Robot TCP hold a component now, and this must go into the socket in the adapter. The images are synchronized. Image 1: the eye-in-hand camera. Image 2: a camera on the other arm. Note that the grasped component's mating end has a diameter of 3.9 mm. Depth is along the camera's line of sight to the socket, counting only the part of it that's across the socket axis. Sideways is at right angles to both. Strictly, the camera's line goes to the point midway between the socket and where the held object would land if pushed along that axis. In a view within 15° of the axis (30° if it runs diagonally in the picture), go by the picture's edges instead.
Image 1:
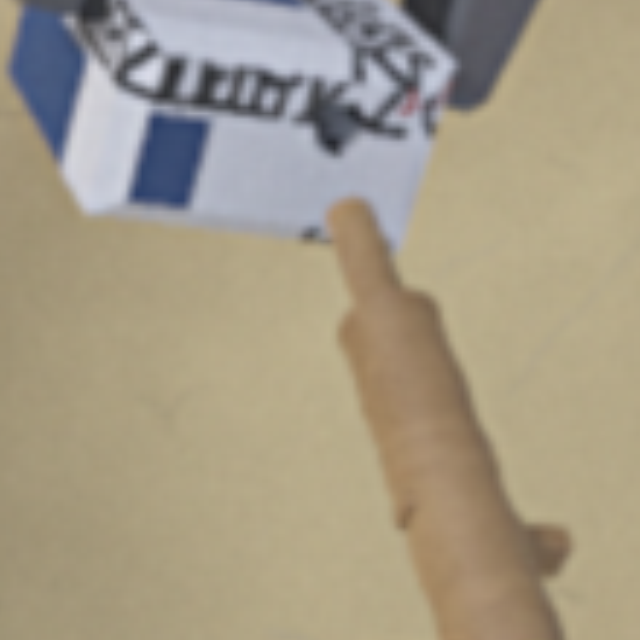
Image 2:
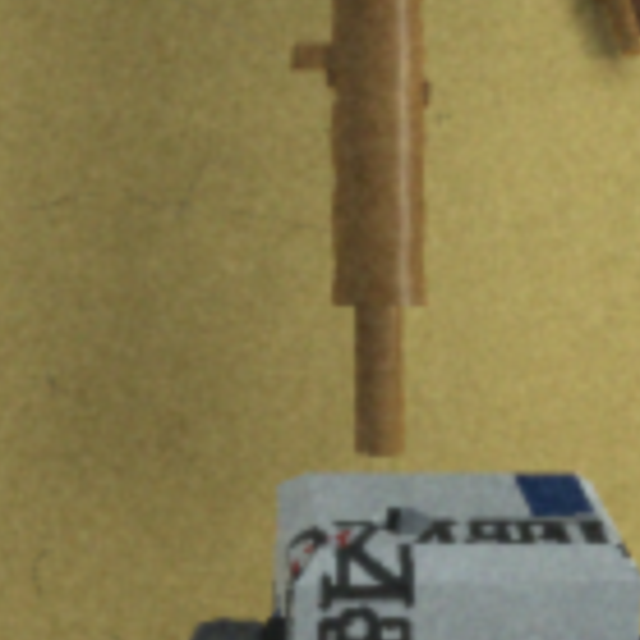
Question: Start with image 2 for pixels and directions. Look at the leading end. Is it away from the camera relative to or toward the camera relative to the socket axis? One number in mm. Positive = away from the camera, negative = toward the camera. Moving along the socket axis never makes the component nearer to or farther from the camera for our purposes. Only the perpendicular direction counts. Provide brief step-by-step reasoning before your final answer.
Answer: Image 2: leading end at x=379, y=453, socket at x=402, y=520
Image 1: leading end at x=348, y=214, socket at x=341, y=129
Let g be the gap along the axis, d the offset away from image 2's camera, and s the offset to the right in image 2
s ≈ -2.1 mm
In image 2 it looks 5.1 mm out along the axis: 0.89 g + 0.46 d = 5.1
In image 1 it looks -3.8 mm across the axis (right is positive): -0.89 d - 0.45 s = -3.8
Solving: g = 3.0 mm, d = 5.3 mm
Answer: 5.3
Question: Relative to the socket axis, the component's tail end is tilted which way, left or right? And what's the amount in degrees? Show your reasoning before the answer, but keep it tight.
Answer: Leading end at x=379, y=453
30 mm back along its center line: x=377, y=79
If it were straight, that would be at x=397, y=89
The difference has a component of 22.5 px left
At about 12.9 px/mm, that's 22.5 / 12.9 = 1.7 mm
Its tail end leans asin(1.7 / 30) = 3° that way, so its leading end points right
Answer: Left, 3°
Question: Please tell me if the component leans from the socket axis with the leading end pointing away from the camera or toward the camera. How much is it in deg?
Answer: Toward, 18°
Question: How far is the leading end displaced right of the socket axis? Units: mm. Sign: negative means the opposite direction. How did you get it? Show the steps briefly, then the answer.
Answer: Leading end at x=379, y=453, socket at x=402, y=520
Gap along the axis ≈ 3.0 mm
Pushed straight in, it lands at x=378, y=487
Its miss has a component of 26.4 px left
Scale that way ≈ 12.81 px/mm
Offset = 26.4 / 12.81 = 2.1 mm
Answer: -2.1
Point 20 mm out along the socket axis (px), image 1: x=439, y=240
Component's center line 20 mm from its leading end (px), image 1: x=419, y=411
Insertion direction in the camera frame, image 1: [-0.27, -0.33, 0.91]
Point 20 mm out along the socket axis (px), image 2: x=415, y=277
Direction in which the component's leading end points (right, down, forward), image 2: [0.00, 1.00, -0.05]
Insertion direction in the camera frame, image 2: [-0.02, 0.97, 0.26]
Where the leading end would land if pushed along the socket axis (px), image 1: x=335, y=197
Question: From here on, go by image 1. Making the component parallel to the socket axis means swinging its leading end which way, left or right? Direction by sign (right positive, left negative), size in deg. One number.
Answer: -14
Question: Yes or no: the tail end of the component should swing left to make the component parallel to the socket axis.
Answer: No
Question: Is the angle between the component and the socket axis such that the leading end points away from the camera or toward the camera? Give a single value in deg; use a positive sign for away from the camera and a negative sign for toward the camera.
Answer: -12
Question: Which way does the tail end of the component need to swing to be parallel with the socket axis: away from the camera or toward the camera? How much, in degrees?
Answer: Toward, 12°
